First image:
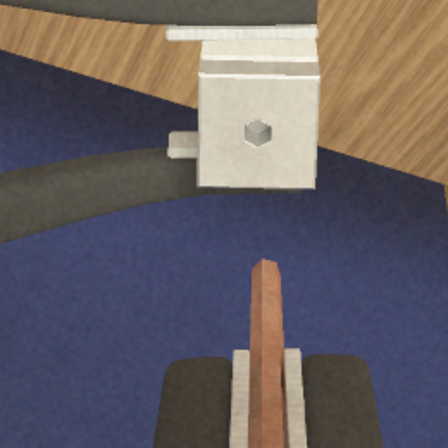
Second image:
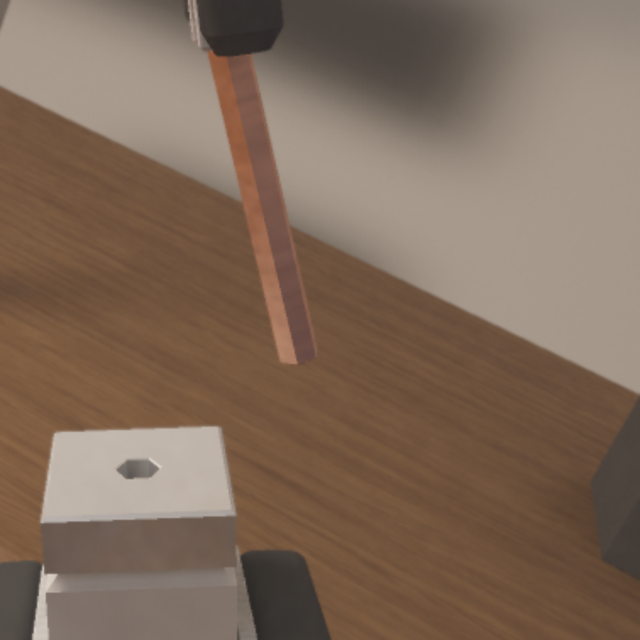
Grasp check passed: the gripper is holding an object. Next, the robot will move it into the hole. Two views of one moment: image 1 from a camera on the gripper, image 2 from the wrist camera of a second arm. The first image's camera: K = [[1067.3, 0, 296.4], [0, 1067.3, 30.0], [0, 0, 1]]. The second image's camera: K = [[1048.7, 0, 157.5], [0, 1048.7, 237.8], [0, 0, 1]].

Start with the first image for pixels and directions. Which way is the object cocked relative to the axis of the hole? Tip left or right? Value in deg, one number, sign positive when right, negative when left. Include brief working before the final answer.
Tip at [266, 271]
30 mm back along its center line: [267, 363]
If it were straight, that would be at [267, 415]
The difference has a component of 0.1 px left
At about 8.83 px/mm, that's 0.1 / 8.83 = 0.0 mm
Its rear end leans asin(0.0 / 30) = 0° that way
So: 0
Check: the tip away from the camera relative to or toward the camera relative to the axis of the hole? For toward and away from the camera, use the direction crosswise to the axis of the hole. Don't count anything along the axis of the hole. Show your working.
The first image: tip at [266, 271], hole at [257, 133]
The second image: tip at [299, 357], hole at [137, 468]
Let g be the gap along the axis, d the offset away from the first image's camera, and s the offset to the right in the first image
s ≈ 1.2 mm
In the first image it looks 19.3 mm out along the axis: 0.42 g + 0.91 d - 0.01 s = 19.3
In the second image it looks 10.0 mm out along the axis: 0.87 g + 0.01 d + 0.49 s = 10.0
Solving: g = 10.6 mm, d = 16.3 mm
So: away
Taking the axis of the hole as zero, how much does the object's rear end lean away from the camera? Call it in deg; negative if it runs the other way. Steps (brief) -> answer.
Tip at [266, 271]
30 mm back along its center line: [267, 363]
If it were straight, that would be at [267, 415]
The difference has a component of 47.7 px toward the camera
At about 7.33 px/mm, that's 47.7 / 7.33 = 6.5 mm
Its rear end leans asin(6.5 / 30) = 13° that way, so its tip points away from the camera
So: -13
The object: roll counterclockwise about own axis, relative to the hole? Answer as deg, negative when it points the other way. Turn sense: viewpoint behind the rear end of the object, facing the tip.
17
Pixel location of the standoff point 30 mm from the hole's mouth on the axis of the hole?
[257, 241]
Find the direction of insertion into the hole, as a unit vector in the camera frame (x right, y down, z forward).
[-0.03, -0.33, 0.94]
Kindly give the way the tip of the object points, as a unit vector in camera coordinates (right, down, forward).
[-0.03, -0.12, 0.99]
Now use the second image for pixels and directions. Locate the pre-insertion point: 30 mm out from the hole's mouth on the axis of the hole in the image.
[126, 175]
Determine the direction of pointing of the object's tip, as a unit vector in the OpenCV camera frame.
[0.24, 0.92, 0.29]
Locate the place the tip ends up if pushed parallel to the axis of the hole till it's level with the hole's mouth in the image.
[298, 454]
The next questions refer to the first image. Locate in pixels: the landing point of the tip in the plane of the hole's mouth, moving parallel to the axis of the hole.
[265, 232]
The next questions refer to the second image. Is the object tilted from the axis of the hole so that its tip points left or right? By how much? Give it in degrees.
right, 12 deg
